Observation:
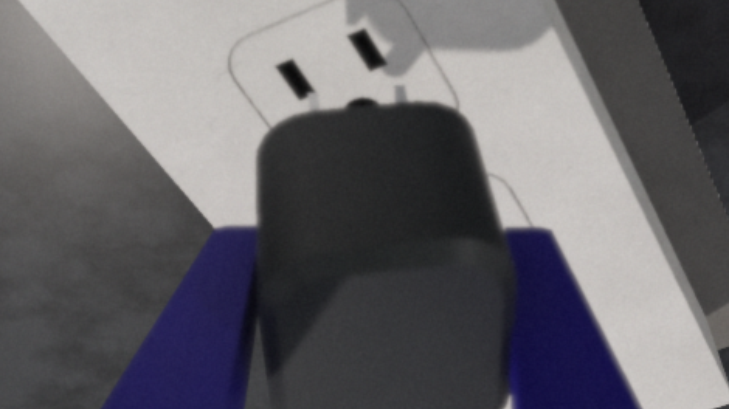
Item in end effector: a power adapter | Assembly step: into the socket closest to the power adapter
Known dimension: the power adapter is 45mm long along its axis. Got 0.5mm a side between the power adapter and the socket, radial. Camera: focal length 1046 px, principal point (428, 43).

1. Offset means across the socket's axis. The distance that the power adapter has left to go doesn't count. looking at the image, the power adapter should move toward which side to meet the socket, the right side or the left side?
the left side
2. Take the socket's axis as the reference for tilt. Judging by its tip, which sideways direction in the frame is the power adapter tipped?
Left
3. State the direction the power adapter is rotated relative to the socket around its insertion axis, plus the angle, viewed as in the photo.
clockwise, 24.8°
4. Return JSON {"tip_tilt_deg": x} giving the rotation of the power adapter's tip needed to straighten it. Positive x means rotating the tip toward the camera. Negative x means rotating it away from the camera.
{"tip_tilt_deg": 2.4}
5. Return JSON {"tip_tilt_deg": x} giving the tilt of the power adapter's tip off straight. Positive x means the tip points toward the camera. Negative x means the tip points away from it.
{"tip_tilt_deg": -2.4}
